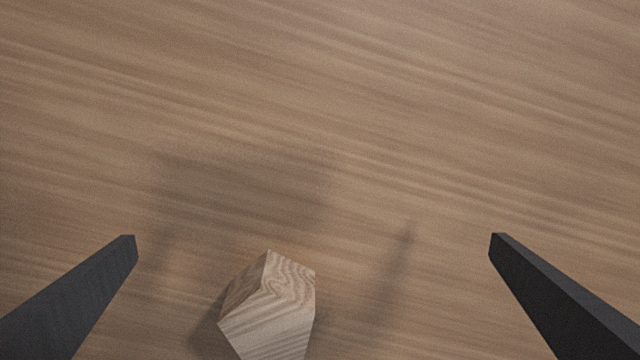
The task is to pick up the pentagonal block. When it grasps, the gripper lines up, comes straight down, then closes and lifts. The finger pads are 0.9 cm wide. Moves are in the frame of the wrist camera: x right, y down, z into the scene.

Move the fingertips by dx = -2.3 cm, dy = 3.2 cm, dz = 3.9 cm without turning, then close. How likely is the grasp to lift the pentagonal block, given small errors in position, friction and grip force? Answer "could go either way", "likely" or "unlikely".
could go either way

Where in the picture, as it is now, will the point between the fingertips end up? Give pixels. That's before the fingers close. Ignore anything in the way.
[255, 310]

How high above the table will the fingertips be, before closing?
2.7 cm

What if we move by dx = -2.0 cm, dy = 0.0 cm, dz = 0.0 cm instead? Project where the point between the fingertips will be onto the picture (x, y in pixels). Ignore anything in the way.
[242, 244]

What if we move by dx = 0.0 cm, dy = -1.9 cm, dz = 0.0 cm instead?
[314, 177]
